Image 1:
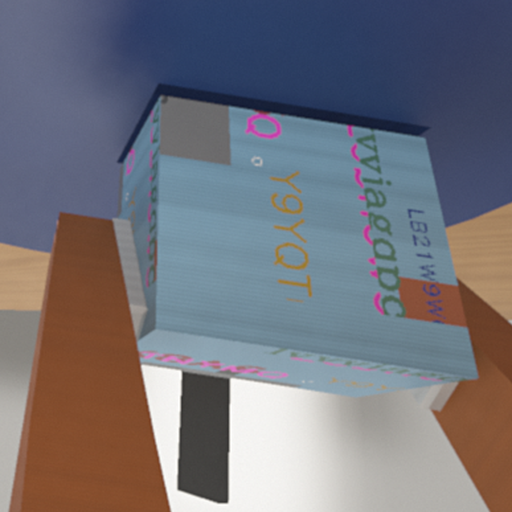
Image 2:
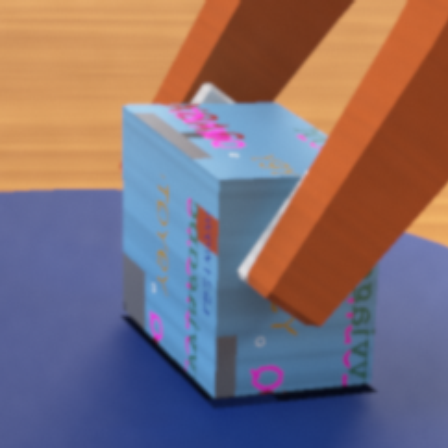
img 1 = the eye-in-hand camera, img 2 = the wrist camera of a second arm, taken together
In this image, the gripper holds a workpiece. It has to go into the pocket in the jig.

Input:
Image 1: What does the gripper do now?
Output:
It's lined up and straight, so slide it straight in.
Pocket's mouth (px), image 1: (256, 147)
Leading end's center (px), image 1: (255, 155)
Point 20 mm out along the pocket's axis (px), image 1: (266, 308)
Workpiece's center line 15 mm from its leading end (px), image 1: (263, 273)
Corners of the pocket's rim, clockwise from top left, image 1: (158, 83), (431, 127), (332, 197), (116, 162)
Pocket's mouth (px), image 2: (245, 353)
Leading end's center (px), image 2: (244, 344)
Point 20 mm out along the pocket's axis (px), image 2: (250, 191)
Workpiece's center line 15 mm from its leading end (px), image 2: (247, 223)
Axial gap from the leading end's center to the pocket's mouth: 1.1 mm
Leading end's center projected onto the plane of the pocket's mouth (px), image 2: (244, 353)
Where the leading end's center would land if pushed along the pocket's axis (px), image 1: (255, 147)
